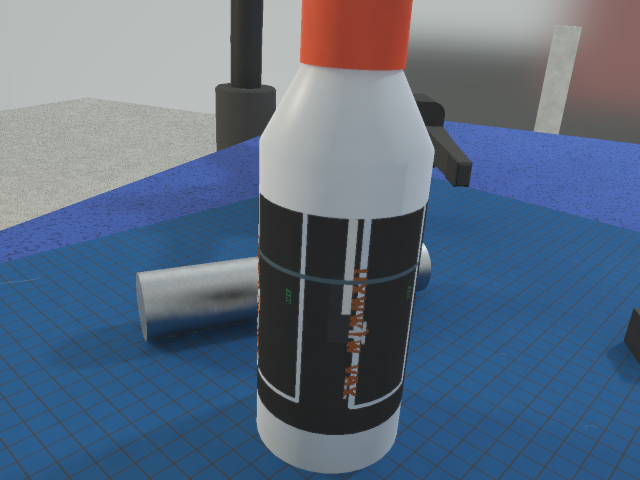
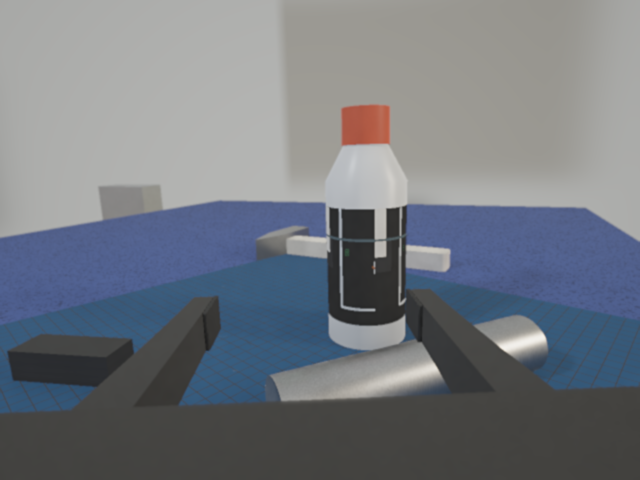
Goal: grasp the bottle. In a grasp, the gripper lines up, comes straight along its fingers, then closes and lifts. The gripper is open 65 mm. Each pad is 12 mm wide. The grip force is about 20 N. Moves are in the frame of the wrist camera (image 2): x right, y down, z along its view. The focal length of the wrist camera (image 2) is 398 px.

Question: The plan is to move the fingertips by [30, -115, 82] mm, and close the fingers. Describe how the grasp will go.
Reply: The fingers miss it, and close on air.

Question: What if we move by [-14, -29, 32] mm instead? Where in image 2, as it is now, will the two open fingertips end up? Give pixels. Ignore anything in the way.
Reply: [206, 229] and [357, 224]

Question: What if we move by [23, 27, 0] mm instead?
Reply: [285, 390] and [470, 383]
